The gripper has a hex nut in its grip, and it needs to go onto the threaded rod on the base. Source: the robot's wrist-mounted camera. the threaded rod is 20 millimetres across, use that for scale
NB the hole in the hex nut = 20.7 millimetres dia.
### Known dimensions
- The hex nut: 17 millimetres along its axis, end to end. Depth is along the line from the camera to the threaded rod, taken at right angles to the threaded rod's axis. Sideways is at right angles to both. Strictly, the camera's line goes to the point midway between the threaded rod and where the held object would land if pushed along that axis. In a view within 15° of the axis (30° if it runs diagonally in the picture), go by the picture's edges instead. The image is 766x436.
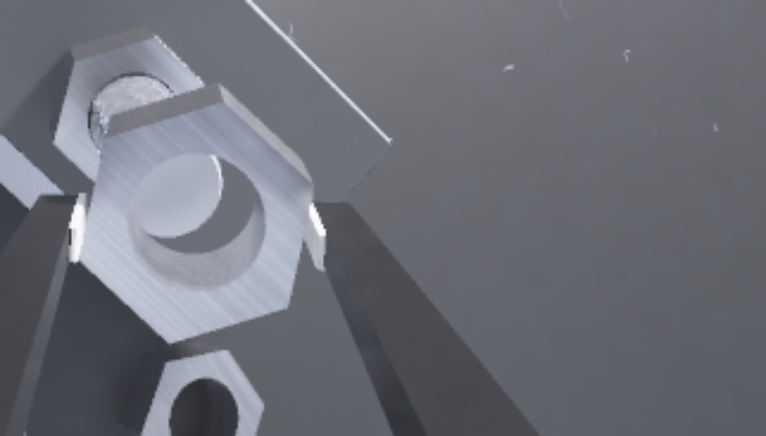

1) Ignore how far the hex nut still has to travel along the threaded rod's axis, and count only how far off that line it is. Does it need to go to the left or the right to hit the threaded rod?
left
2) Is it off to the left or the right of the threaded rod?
right
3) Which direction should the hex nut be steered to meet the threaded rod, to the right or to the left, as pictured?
It should be steered to the left.
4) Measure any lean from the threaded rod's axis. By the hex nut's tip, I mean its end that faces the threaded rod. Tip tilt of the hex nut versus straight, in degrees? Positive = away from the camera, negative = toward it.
+6°
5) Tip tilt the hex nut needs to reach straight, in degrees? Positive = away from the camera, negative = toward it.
-6°
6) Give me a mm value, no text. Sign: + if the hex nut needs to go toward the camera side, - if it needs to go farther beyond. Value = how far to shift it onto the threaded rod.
-2
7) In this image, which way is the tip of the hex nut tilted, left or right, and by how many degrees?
Right, 7 degrees
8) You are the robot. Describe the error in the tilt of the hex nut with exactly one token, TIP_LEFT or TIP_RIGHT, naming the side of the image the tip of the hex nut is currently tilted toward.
TIP_RIGHT
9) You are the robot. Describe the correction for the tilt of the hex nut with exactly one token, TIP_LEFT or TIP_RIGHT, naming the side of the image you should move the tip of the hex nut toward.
TIP_LEFT
